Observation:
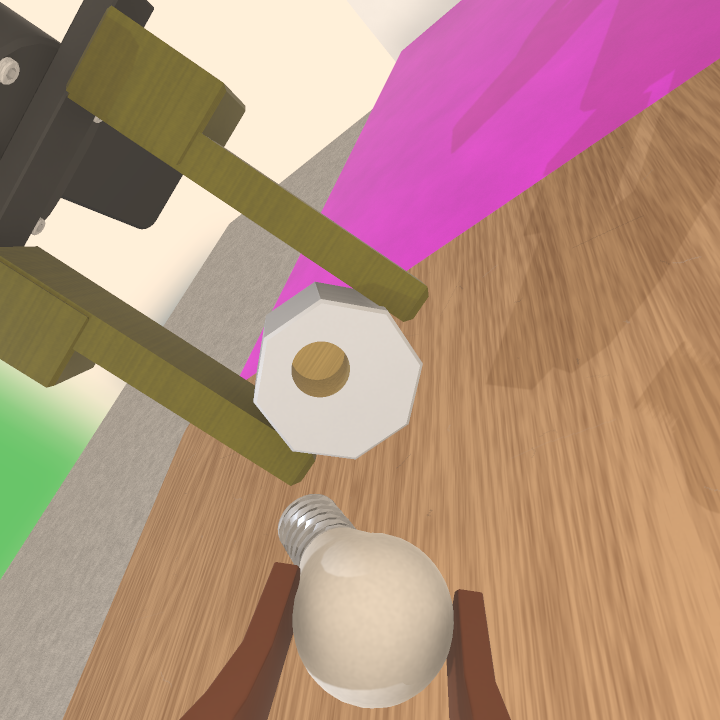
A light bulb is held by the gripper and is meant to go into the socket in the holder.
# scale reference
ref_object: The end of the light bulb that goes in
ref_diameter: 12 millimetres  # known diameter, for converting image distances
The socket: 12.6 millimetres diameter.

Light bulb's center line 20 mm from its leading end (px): (355, 590)
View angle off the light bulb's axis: 39°
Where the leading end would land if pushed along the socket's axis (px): (302, 455)
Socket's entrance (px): (320, 369)
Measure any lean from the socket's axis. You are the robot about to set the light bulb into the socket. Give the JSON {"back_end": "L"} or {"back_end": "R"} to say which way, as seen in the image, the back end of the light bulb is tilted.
{"back_end": "R"}
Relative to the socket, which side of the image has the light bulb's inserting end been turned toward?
Left
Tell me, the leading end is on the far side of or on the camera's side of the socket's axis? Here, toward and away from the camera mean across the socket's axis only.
Far side
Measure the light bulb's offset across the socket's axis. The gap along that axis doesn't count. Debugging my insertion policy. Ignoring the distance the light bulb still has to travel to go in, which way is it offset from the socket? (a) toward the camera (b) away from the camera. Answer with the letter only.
b
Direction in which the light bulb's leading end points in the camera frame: [-0.43, -0.29, 0.85]
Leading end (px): (307, 521)
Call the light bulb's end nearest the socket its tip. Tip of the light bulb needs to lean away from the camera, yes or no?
Yes
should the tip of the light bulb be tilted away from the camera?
yes
